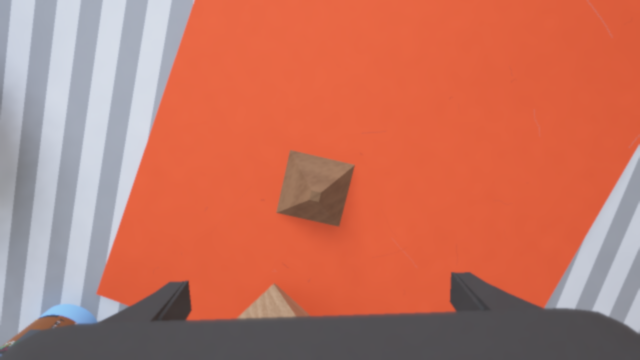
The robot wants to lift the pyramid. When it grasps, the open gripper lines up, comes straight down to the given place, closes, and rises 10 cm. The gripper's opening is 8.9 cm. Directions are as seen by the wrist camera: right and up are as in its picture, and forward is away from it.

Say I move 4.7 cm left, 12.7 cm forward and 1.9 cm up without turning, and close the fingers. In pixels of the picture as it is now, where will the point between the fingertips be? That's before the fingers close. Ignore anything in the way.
(250, 208)

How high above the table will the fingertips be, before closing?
1.6 cm

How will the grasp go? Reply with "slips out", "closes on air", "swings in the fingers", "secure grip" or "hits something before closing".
hits something before closing

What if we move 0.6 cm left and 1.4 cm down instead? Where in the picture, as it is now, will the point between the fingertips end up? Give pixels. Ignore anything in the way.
(302, 330)

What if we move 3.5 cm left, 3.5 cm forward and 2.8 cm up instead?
(239, 202)

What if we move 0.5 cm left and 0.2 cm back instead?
(307, 293)

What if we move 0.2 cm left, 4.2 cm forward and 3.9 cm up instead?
(316, 178)

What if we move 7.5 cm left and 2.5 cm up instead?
(102, 218)

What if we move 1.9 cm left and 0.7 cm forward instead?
(268, 285)
